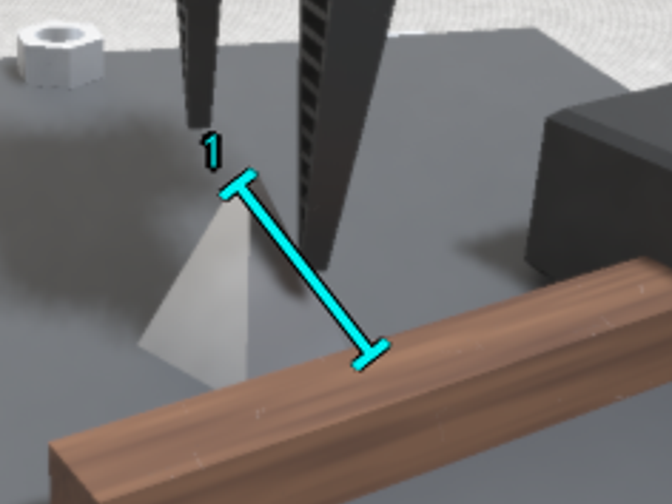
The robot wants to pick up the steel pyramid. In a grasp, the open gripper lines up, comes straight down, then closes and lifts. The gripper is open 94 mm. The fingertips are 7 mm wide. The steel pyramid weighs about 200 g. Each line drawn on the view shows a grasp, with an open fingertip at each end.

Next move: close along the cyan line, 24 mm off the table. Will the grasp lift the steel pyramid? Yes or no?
No
